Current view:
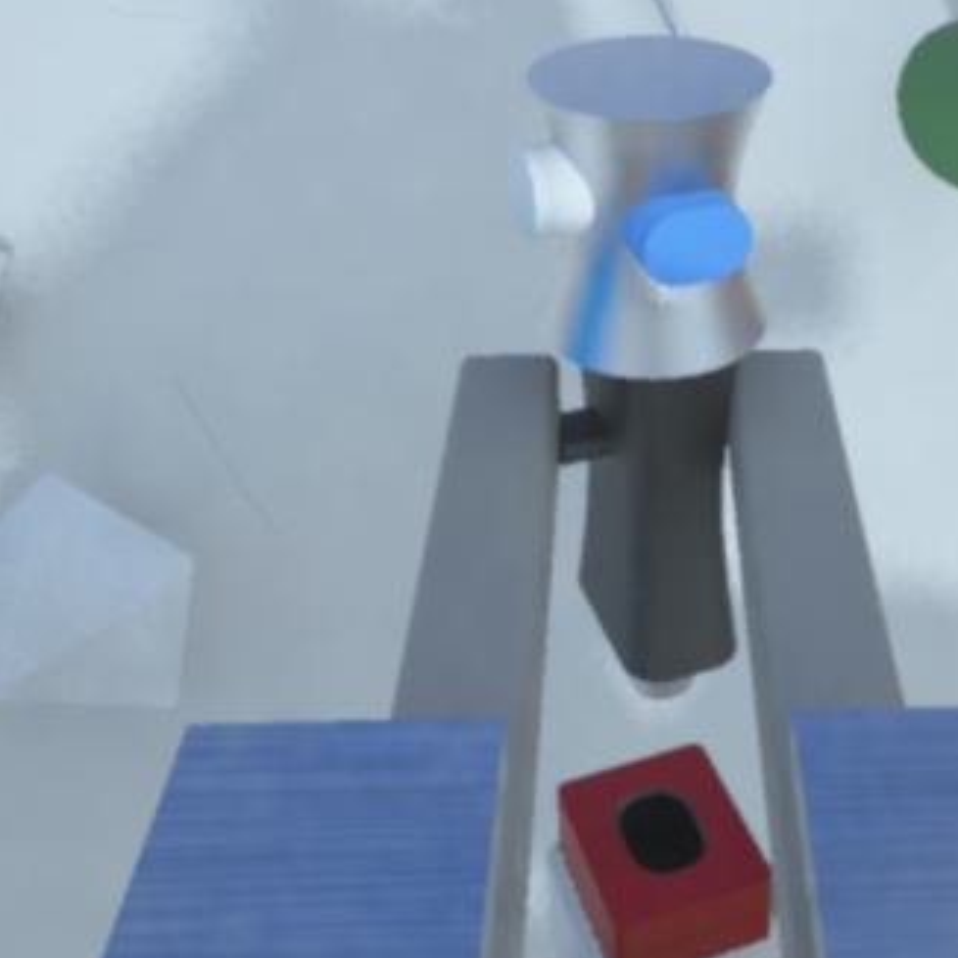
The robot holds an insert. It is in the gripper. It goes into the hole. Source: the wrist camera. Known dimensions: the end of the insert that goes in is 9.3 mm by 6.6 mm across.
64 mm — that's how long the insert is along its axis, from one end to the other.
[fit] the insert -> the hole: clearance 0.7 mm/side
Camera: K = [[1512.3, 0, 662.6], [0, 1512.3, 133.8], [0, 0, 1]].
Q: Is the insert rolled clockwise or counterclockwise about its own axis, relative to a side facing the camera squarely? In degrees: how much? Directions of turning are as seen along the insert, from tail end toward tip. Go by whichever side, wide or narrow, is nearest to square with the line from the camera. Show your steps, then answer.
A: Across its tip, its midline runs from (626, 676) to (684, 660)
Square to the camera, that would run from (625, 669) to (686, 668)
So it's rolled about 21° counterclockwise
Answer: 21 degrees counterclockwise
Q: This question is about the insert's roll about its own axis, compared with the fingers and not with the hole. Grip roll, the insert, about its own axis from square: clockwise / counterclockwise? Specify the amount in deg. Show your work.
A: Across its tip, its midline runs from (626, 676) to (684, 660)
Square in the fingers, that would run from (625, 669) to (686, 667)
So it's rolled about 20° counterclockwise
Answer: 20 degrees counterclockwise
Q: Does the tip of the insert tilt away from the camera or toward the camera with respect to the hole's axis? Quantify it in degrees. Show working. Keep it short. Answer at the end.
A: If it were straight, the insert would be seen about 48° from end-on
It's seen about 48° from end-on
Its tail end leans 48 - 48 = 0°
Answer: 0 degrees
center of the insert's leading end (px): (655, 668)
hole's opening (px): (661, 829)
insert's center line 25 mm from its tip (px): (653, 461)
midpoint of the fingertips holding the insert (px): (643, 392)
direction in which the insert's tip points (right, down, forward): [0.01, 0.93, 0.38]
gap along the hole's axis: 22.3 mm
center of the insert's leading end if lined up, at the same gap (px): (659, 664)
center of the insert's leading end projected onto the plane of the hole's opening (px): (658, 833)
